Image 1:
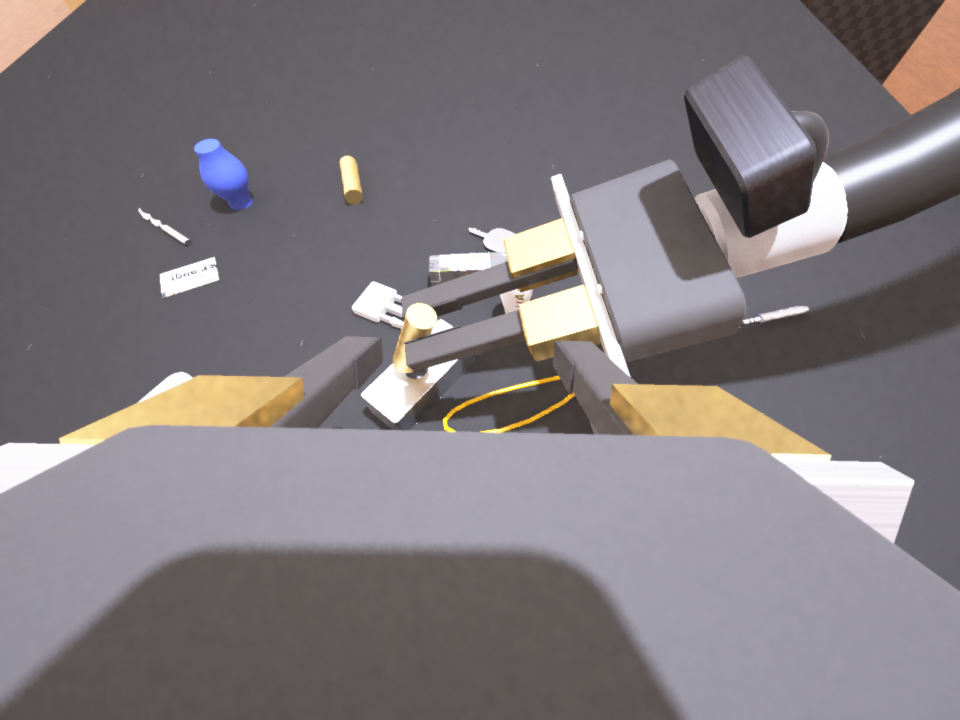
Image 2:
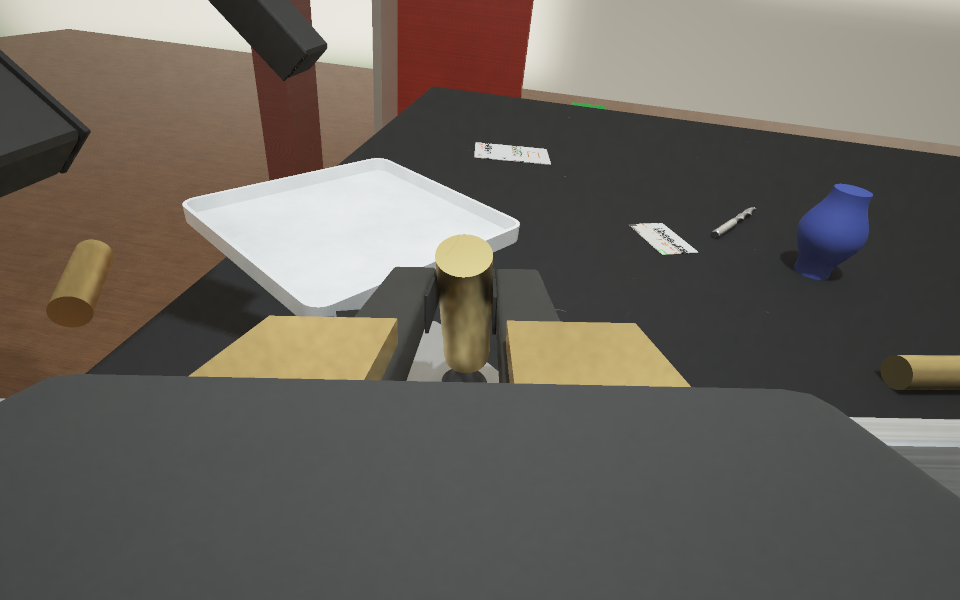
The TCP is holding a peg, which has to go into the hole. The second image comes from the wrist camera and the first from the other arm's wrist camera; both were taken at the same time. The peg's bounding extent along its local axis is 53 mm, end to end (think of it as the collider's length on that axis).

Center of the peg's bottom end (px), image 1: (405, 361)
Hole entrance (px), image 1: (415, 367)
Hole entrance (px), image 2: (464, 382)
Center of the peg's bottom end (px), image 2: (466, 353)
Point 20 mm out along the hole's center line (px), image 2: (468, 339)
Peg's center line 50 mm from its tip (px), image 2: (464, 263)
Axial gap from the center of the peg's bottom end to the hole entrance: 0.94 cm
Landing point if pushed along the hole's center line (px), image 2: (464, 372)
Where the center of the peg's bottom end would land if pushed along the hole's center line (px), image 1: (408, 368)
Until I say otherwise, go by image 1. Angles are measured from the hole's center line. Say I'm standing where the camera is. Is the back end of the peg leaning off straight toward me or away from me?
Toward
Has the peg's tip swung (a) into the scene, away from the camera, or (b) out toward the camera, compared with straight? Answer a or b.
a
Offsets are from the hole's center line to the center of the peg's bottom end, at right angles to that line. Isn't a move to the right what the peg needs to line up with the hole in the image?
Yes
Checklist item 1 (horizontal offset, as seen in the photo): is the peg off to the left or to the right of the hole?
Left
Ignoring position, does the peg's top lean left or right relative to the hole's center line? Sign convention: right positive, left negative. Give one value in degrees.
+18
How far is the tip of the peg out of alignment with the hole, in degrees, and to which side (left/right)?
18 degrees, left
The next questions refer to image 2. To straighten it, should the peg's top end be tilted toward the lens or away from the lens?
Away from the lens, 19 degrees.
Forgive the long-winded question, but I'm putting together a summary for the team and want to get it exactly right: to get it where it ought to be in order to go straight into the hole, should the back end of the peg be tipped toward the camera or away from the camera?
Away
